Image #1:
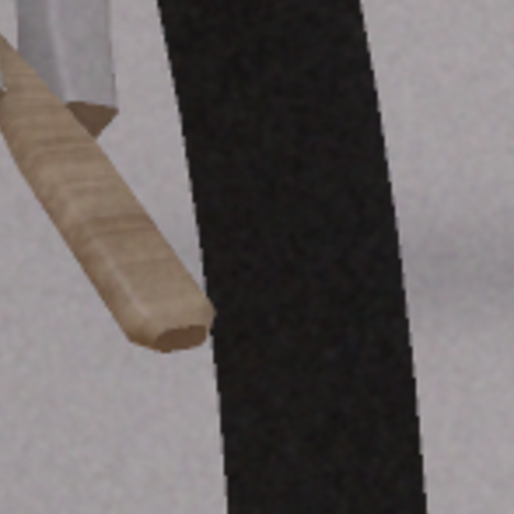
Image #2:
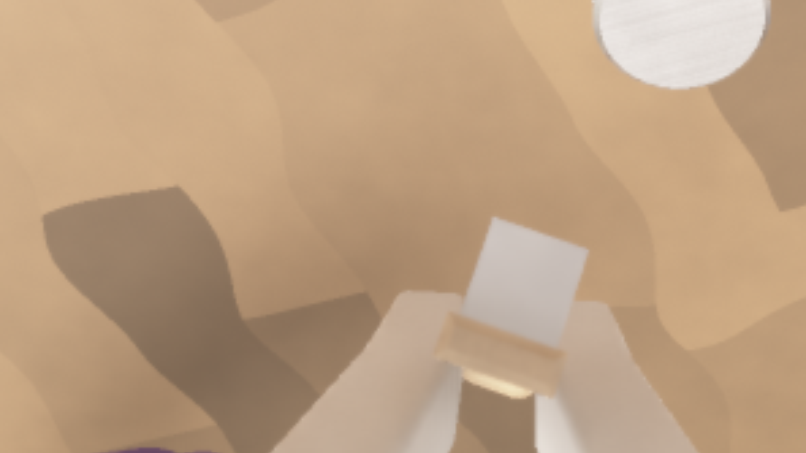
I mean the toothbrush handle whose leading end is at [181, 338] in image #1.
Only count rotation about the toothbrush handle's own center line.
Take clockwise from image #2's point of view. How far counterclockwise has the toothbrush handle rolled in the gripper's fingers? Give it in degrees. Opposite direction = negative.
-16

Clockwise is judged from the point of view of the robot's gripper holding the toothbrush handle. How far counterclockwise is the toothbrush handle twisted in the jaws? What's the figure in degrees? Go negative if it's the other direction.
-16

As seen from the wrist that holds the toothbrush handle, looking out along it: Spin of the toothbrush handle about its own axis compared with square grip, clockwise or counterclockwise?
Clockwise
